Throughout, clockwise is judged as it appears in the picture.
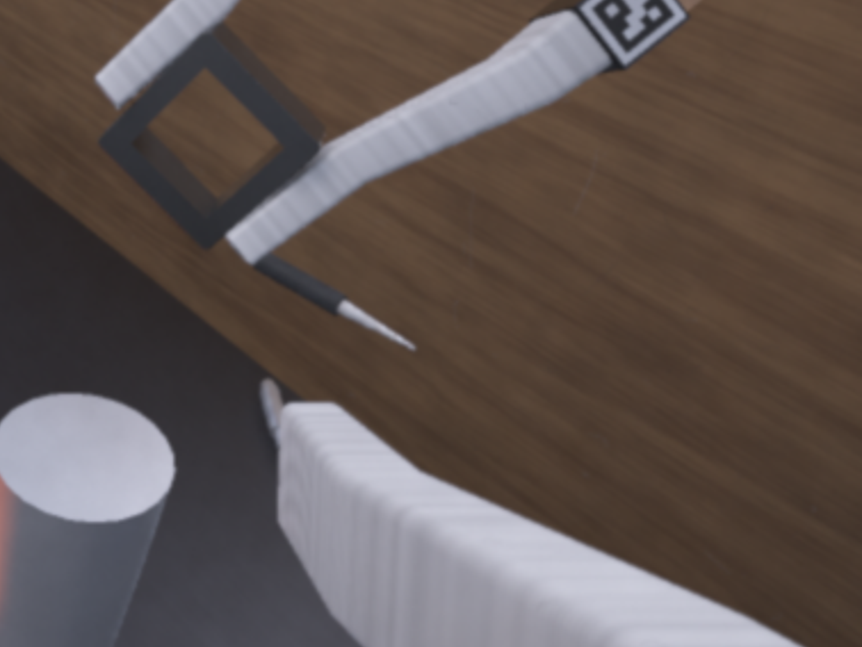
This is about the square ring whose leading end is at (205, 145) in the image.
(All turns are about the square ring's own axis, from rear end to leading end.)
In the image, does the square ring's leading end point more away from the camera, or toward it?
Toward
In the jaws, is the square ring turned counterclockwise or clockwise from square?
Counterclockwise
